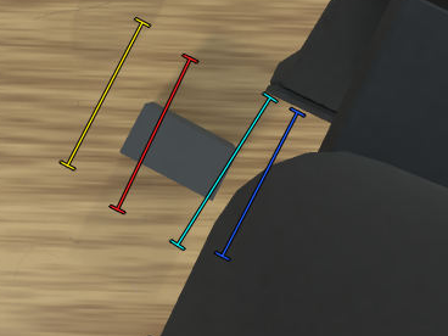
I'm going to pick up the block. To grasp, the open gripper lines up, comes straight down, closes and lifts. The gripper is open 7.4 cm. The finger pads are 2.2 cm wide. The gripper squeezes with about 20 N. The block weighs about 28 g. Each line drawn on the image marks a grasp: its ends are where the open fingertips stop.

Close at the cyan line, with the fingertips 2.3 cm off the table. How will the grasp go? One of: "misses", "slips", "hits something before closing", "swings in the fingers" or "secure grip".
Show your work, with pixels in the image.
Open fingertips: (177, 244) and (270, 97)
Way in: clear.
The fingers overlap it by 1.0 cm from their tips.
Width at the pads: 2.2 cm
Once gripped, the pads press on it head-on.
Weight: about 28 g
Center of mass: (180, 147), 1.7 cm horizontally from the middle of where it's gripped
The pads can hold that.
Answer: secure grip
